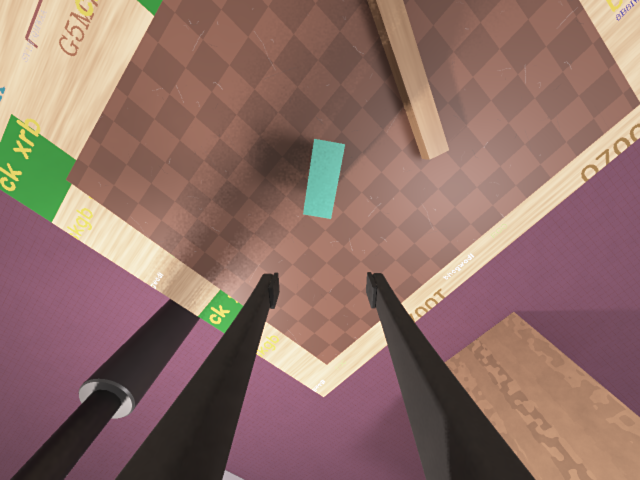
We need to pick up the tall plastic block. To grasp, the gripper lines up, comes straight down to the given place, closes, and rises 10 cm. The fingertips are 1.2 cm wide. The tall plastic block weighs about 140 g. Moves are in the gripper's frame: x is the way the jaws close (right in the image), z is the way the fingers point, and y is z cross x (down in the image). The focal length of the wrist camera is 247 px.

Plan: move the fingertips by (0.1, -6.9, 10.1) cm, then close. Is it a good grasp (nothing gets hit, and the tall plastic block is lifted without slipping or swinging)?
Yes.
